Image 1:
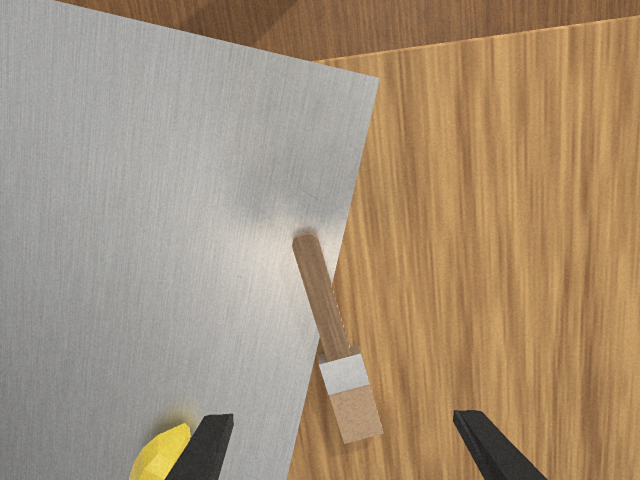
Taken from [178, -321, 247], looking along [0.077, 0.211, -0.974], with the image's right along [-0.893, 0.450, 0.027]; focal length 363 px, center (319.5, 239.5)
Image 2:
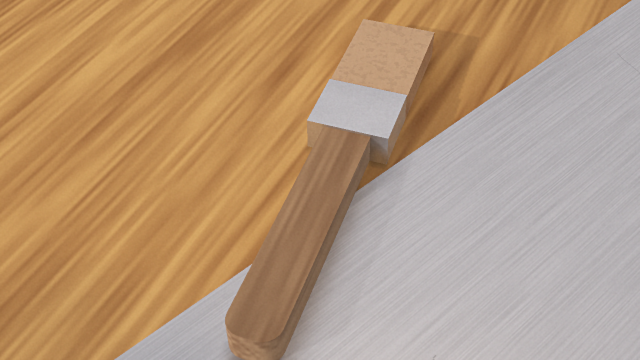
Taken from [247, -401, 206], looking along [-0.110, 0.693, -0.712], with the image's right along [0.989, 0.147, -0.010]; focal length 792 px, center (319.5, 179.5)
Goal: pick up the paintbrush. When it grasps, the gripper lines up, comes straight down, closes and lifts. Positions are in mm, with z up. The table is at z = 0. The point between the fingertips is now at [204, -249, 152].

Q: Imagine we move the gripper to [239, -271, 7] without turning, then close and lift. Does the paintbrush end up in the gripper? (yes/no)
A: no
